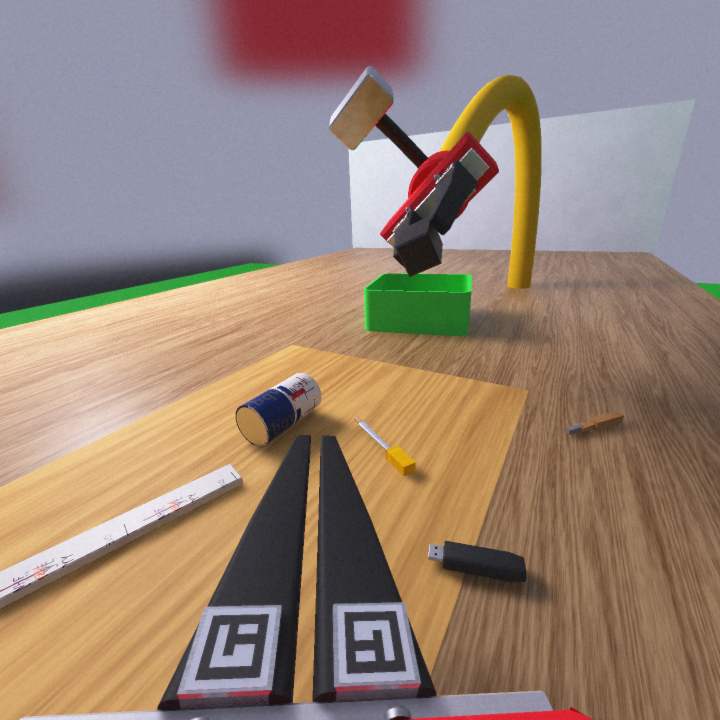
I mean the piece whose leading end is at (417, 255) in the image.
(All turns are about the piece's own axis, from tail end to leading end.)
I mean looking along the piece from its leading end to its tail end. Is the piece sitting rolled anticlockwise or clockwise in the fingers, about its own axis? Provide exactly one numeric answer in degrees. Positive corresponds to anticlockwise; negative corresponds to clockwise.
-21
